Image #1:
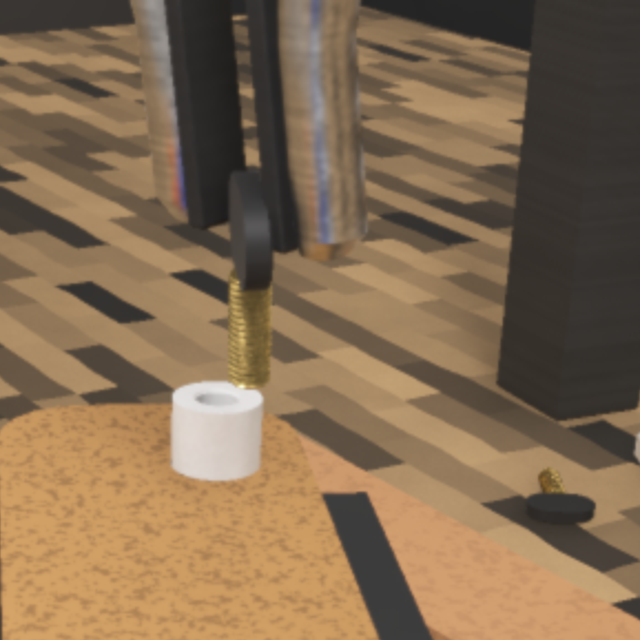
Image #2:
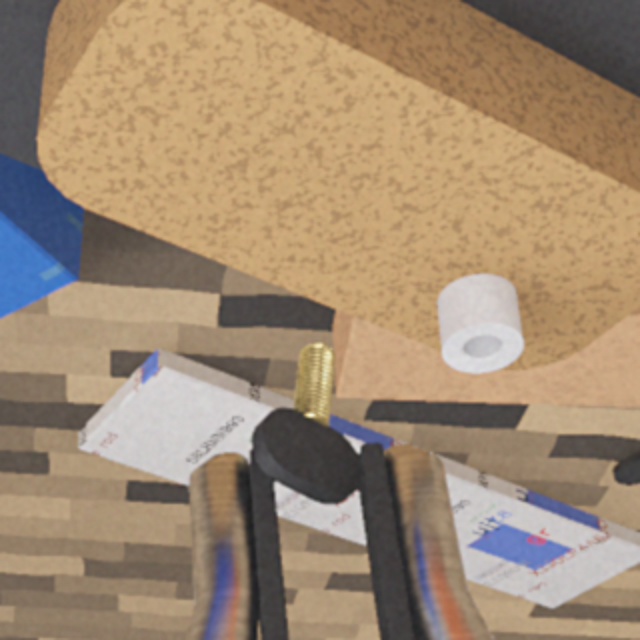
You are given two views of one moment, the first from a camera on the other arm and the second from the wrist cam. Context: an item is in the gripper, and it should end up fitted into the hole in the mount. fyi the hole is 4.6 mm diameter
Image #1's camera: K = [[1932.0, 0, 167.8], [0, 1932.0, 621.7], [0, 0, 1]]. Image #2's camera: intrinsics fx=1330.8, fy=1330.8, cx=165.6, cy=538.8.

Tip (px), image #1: (249, 379)
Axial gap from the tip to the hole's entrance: 11.0 mm
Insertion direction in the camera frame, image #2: [0.02, -0.86, 0.50]
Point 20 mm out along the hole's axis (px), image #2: (499, 487)
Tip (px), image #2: (317, 355)
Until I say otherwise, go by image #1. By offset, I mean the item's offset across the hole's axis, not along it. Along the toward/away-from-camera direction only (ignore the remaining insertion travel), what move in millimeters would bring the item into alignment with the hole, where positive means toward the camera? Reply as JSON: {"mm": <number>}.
{"mm": -24.6}
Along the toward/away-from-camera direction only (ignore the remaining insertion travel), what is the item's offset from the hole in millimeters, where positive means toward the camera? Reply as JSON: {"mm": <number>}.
{"mm": 24.6}
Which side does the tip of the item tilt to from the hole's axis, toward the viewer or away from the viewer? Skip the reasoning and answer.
Away
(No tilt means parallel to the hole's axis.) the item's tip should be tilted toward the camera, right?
yes
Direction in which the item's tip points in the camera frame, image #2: [0.14, -0.79, 0.60]
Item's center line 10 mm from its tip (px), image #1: (250, 281)
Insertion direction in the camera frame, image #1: [-0.02, 0.89, 0.46]
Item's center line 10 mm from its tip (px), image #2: (310, 422)
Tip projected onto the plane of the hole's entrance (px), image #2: (314, 278)
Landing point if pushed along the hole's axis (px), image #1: (244, 489)
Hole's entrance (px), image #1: (217, 397)
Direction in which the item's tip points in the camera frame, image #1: [0.02, 0.80, 0.60]
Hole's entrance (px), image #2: (482, 348)
